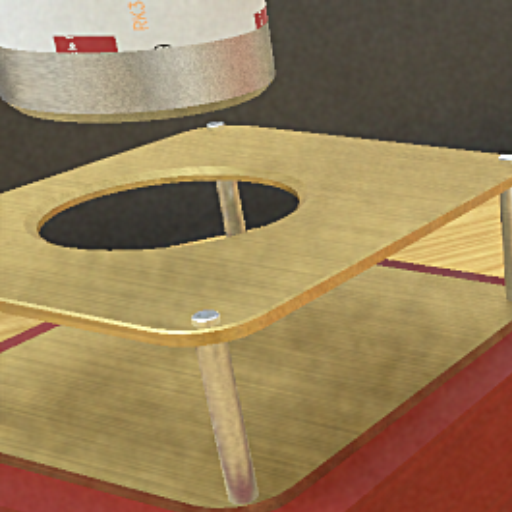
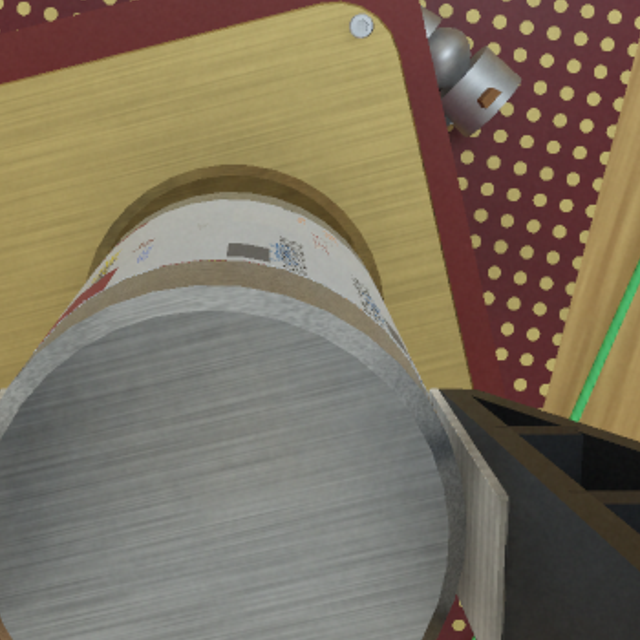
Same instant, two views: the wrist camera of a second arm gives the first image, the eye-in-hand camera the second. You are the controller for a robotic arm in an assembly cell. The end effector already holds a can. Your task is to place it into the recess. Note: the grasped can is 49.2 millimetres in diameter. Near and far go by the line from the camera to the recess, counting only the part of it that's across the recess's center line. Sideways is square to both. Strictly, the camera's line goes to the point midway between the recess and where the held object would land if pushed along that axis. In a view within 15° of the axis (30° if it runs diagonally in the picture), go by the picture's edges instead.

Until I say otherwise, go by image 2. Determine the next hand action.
It's lined up and straight, so guide it straight in.
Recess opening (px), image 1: (170, 204)
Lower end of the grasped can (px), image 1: (144, 92)
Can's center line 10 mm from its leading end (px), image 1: (133, 37)
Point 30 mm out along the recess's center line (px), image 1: (136, 47)
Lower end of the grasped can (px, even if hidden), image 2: (232, 341)
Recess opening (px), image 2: (233, 315)
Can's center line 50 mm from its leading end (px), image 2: (223, 439)
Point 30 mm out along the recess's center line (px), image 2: (232, 356)
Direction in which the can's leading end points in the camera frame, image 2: [0.03, -0.17, 0.99]
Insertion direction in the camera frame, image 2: [0.02, -0.17, 0.99]
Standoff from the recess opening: 21.9 mm
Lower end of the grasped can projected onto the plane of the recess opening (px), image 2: (233, 312)
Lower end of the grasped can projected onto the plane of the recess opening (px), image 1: (168, 204)
